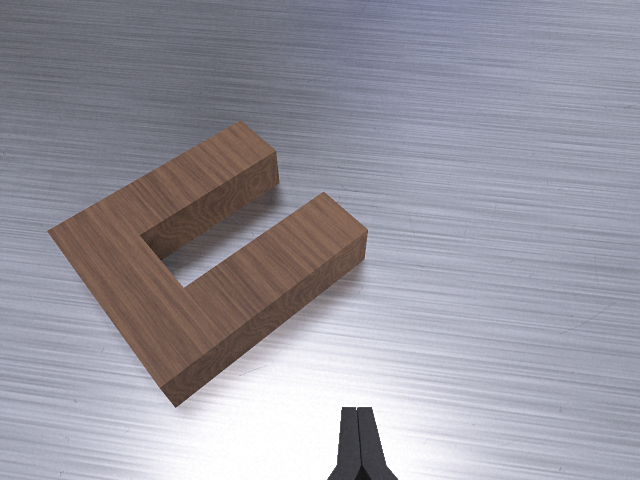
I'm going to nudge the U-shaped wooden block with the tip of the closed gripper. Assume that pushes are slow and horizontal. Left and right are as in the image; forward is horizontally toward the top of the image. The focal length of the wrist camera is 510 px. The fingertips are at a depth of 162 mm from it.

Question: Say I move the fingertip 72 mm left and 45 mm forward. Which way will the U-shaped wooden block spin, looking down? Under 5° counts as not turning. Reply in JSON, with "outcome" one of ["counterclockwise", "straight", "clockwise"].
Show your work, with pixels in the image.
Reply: The push goes from (356, 426) to (155, 301).
In the image, it goes mostly left.
The center of mass is at (202, 252). Projected to the push's height, it's at (200, 247).
The push's line passes below the center of mass.
Pushing left, below the center of mass, turns it clockwise.
Answer: {"outcome": "clockwise"}

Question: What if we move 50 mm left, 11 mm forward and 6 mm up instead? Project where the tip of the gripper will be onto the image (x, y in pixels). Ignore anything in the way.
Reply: (199, 385)
